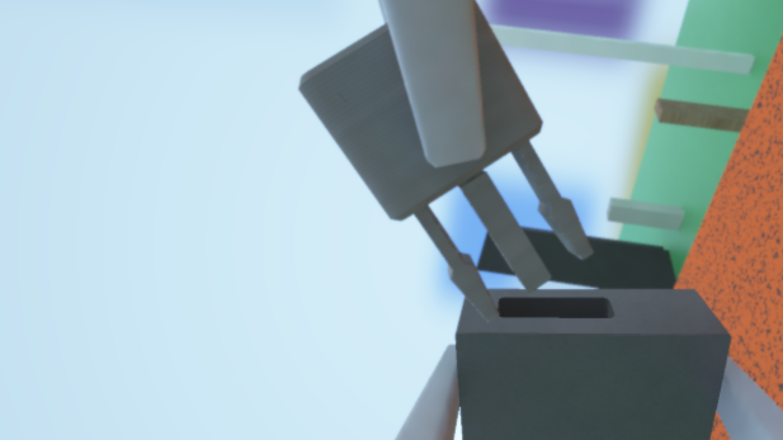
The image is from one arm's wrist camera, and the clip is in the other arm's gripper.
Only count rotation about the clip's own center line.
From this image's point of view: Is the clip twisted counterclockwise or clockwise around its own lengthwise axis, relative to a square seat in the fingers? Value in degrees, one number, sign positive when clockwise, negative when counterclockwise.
-2.2

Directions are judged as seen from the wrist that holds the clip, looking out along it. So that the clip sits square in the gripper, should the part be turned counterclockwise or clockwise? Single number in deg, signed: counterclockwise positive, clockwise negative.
-2.2

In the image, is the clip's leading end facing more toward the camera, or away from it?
away
